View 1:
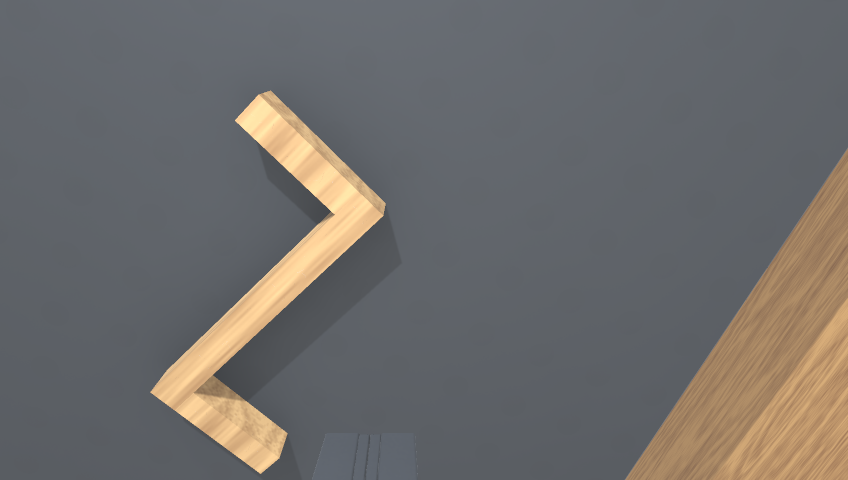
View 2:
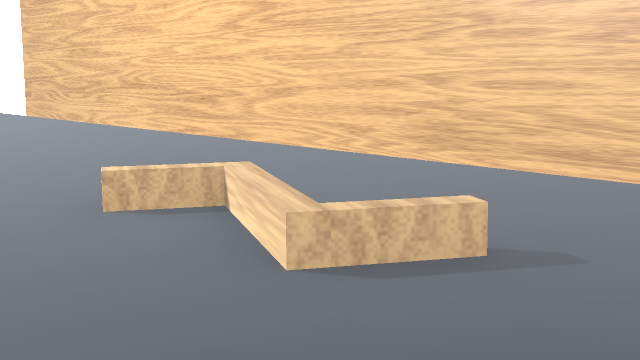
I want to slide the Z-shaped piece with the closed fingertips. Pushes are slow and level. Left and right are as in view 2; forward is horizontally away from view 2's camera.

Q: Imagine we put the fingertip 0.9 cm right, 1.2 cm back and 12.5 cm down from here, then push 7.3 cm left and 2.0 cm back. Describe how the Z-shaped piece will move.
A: It slides, and turns counterclockwise by about 35° (seen from above).
